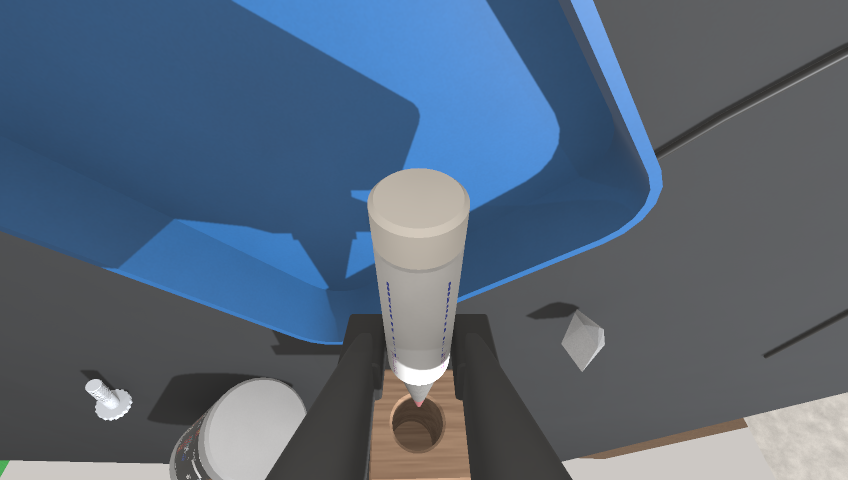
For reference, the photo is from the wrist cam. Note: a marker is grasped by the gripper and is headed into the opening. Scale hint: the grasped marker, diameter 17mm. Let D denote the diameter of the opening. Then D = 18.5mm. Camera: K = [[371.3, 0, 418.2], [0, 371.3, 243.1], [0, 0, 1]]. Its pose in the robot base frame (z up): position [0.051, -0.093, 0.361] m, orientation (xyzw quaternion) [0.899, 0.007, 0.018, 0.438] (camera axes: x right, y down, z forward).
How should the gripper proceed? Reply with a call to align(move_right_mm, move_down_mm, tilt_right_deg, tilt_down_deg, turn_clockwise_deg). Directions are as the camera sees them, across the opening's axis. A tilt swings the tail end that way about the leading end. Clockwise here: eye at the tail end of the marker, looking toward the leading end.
align(0.0, 4.7, 4, 4, 0)
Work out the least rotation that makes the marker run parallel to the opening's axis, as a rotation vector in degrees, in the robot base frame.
[4, 0, -4]
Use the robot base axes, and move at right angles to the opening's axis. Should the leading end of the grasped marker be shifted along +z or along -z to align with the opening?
+z
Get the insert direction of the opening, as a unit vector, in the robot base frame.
[-0.04, -1.00, 0.00]
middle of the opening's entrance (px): (417, 421)
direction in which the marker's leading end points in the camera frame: [0.00, 0.67, 0.74]
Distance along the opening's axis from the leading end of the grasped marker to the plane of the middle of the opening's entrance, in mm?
Unclear from nearly end-on: roughly 2 to 17 mm. A look from the side would help.
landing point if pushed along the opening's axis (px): (417, 407)
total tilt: 6°
